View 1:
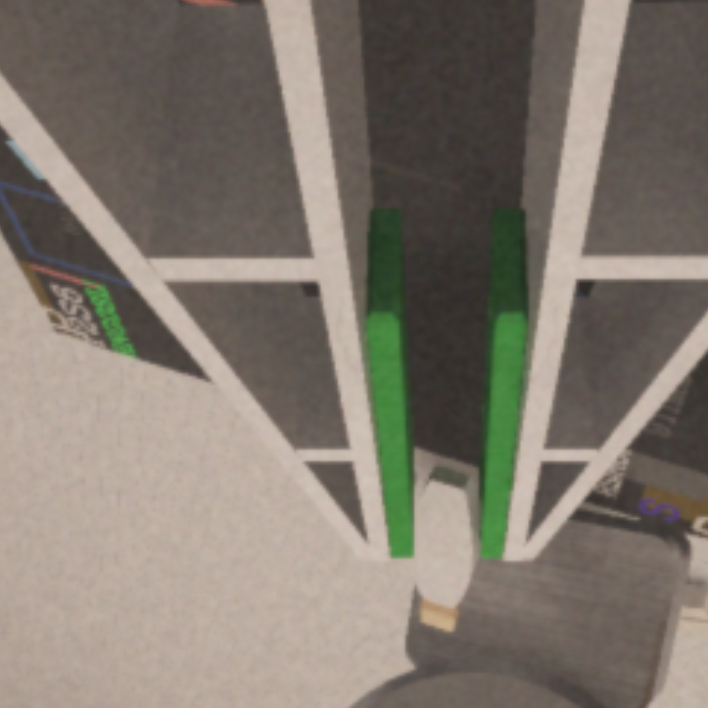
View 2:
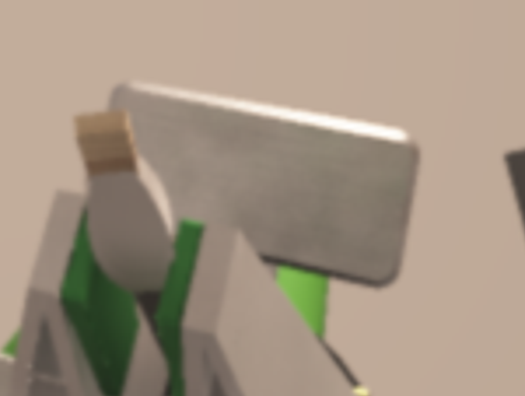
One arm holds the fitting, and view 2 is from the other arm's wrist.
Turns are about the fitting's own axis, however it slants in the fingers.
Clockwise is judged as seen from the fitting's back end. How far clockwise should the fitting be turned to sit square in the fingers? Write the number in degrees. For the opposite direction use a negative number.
-19
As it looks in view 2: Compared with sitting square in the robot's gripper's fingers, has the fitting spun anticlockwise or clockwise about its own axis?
Anticlockwise
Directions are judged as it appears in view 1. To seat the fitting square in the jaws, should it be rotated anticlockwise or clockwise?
Anticlockwise
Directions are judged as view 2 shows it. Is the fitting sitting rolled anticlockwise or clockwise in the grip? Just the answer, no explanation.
Anticlockwise
